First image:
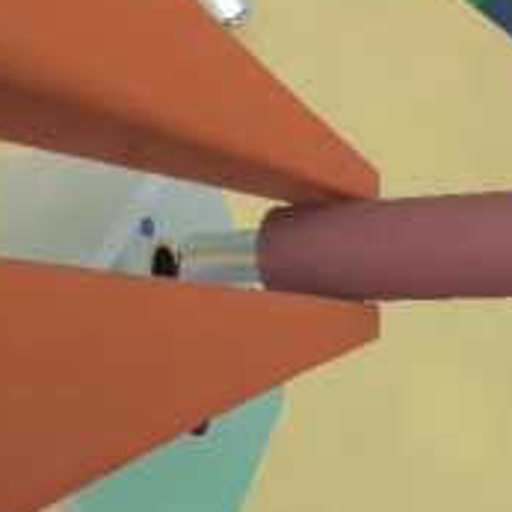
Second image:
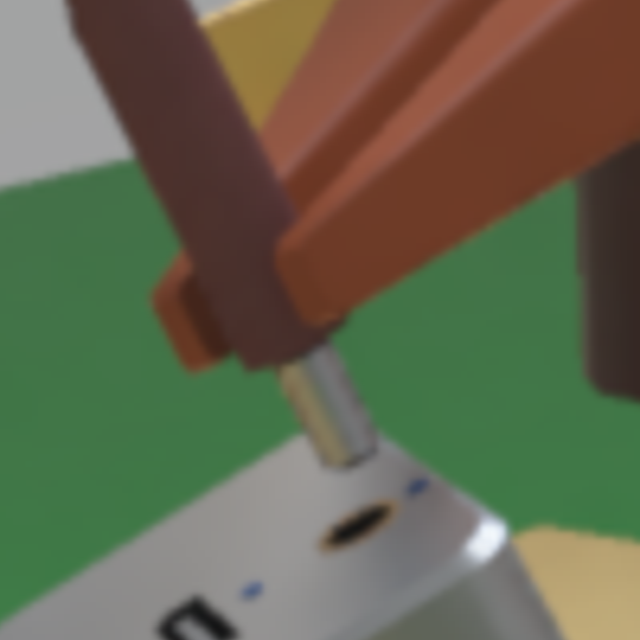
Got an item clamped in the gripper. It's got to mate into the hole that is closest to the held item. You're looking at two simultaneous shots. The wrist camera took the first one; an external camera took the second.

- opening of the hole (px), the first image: (164, 273)
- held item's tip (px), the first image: (188, 259)
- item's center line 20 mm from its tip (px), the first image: (362, 251)
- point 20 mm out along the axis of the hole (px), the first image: (341, 261)
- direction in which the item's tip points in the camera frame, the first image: [-0.90, 0.00, 0.44]
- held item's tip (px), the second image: (356, 461)
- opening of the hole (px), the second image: (358, 526)
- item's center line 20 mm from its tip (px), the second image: (247, 247)
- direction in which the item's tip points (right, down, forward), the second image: [0.45, 0.85, 0.28]
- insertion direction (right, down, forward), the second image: [0.47, 0.78, 0.40]
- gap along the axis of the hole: 4.3 mm
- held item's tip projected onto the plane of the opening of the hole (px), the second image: (380, 504)
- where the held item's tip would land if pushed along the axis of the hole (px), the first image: (150, 262)
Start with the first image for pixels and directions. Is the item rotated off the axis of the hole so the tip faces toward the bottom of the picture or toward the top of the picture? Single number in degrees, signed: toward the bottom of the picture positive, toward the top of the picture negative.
-1
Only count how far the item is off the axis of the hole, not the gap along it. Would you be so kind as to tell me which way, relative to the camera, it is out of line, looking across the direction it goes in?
Toward the camera
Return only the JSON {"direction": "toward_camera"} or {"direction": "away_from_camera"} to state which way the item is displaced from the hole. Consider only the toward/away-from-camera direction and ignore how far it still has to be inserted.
{"direction": "toward_camera"}
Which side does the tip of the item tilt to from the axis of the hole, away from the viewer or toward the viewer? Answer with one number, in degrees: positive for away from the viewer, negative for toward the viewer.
+8
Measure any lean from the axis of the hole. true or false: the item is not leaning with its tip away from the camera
false
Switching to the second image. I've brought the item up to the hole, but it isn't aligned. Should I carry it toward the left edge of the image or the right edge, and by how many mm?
The left edge, 2.4 mm
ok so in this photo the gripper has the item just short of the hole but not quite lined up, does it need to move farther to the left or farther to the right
farther to the left
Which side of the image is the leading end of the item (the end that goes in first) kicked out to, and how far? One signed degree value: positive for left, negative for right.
2°
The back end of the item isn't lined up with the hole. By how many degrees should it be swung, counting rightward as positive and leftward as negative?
-2°
